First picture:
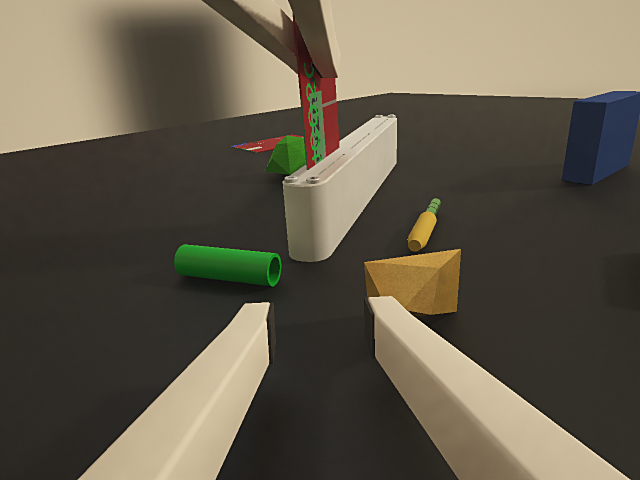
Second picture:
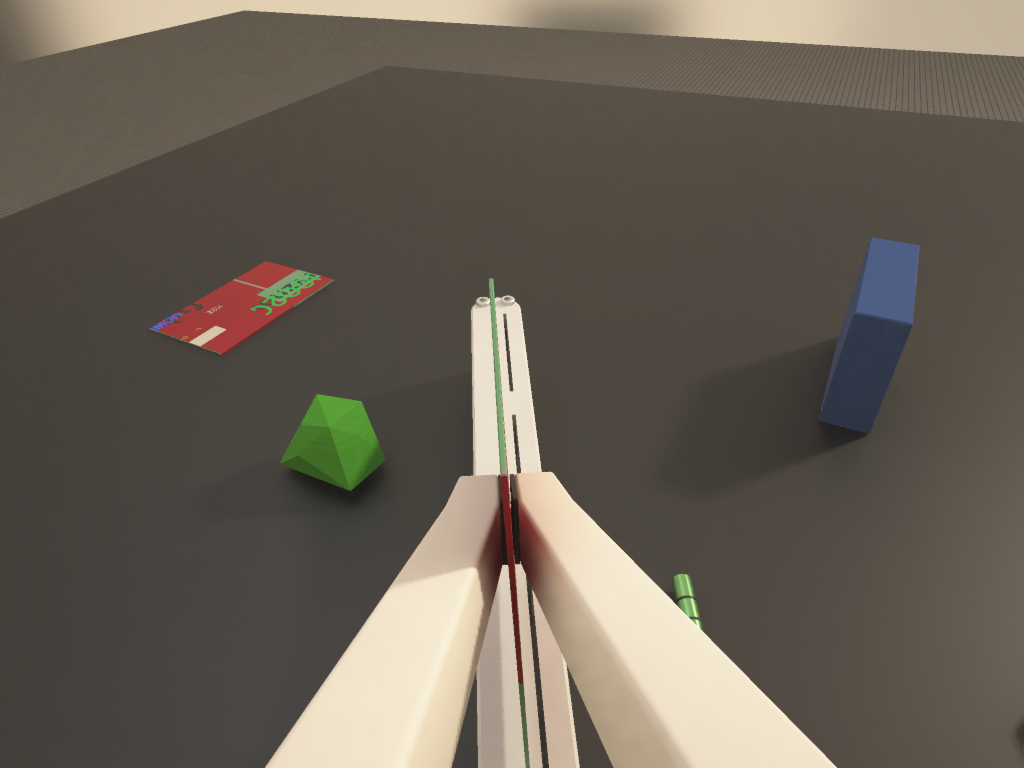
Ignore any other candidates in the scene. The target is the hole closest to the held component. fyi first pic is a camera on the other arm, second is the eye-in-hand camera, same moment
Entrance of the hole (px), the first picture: (330, 165)
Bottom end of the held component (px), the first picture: (324, 157)
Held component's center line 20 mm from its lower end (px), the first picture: (321, 119)
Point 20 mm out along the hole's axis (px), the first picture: (328, 126)
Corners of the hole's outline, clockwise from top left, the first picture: (312, 178), (342, 154), (344, 154), (315, 178)
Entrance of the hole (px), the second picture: (537, 670)
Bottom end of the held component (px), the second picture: (519, 650)
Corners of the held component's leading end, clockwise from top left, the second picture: (511, 563), (515, 563), (529, 762), (525, 762)
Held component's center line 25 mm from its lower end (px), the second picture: (514, 586)
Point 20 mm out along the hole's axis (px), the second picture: (536, 621)
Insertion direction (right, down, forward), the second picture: [0.02, 0.79, 0.61]
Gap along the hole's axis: 3 mm
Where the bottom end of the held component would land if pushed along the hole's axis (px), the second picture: (519, 657)
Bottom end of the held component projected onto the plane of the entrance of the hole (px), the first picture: (325, 163)

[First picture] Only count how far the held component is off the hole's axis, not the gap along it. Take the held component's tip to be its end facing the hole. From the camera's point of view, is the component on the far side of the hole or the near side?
The far side

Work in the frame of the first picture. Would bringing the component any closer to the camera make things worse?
No

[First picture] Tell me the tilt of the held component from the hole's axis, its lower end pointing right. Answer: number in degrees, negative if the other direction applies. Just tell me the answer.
1

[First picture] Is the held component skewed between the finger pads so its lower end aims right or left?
Right

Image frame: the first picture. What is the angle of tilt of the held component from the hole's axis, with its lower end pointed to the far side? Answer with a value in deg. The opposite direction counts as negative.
-1

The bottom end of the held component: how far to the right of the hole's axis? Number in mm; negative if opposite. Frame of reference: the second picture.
-4

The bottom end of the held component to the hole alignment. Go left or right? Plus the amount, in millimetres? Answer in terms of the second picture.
Right, 4 mm

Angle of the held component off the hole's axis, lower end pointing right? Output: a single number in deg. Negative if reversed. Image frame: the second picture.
2

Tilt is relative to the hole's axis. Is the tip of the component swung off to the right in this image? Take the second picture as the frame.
Yes.
